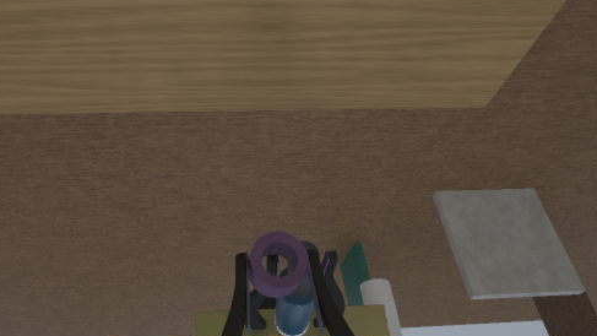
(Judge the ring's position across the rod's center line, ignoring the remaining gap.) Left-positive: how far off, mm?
10.6 mm
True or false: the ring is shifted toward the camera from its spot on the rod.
True
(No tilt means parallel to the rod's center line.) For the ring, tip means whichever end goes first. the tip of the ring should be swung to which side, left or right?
right
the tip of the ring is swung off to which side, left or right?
left
